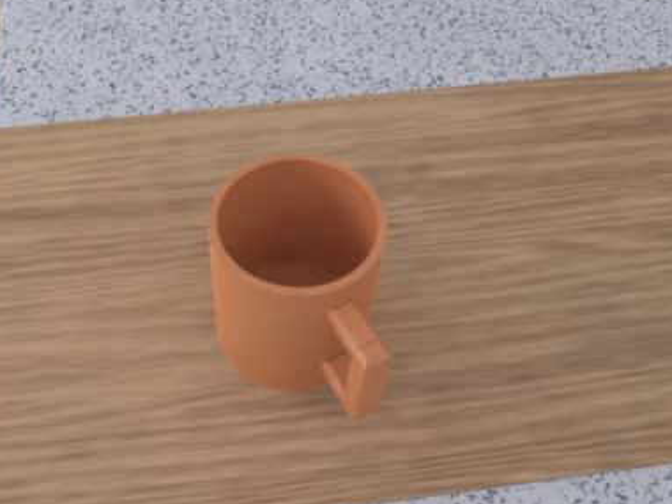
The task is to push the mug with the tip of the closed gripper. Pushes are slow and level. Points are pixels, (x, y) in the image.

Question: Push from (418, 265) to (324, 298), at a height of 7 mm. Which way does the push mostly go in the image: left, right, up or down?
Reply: left

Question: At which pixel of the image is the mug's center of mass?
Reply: (300, 293)

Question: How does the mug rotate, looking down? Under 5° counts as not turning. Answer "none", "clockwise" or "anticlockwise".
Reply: anticlockwise
